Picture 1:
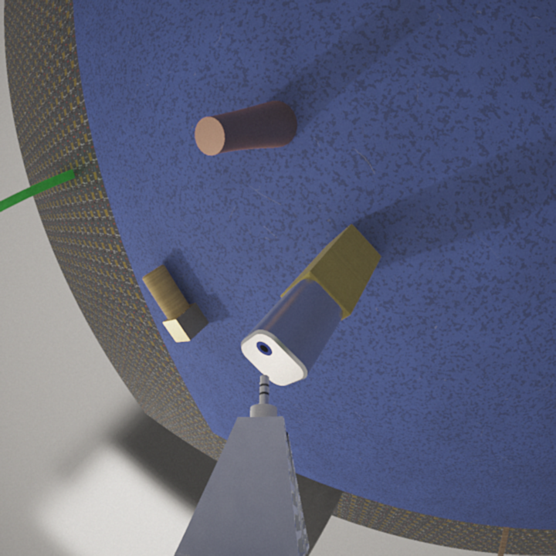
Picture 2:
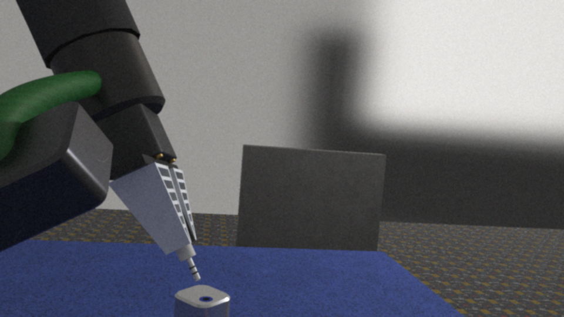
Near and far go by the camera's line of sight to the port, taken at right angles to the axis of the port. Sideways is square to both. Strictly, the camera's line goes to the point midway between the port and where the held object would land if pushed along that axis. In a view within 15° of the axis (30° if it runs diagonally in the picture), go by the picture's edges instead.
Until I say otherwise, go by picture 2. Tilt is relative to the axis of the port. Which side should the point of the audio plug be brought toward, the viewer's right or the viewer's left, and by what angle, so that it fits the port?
The viewer's left, 28°

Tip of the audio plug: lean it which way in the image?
Left

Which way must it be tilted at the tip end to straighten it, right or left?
left

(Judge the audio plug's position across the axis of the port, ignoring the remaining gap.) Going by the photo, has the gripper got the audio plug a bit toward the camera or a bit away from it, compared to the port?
A bit away from the camera, 4.7 mm.

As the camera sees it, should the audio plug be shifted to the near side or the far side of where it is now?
the near side

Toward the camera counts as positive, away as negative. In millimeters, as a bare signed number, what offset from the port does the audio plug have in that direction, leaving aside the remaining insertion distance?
-4.7

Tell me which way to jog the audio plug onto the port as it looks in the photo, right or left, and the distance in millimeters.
Right, 5.2 millimeters

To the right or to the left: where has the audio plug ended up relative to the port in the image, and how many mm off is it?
To the left, 5.2 mm

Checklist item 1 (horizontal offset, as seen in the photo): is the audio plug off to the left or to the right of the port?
Left

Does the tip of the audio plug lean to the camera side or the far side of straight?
It leans to the camera side, by 14°.

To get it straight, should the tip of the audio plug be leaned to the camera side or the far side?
Lean it 14° to the far side.
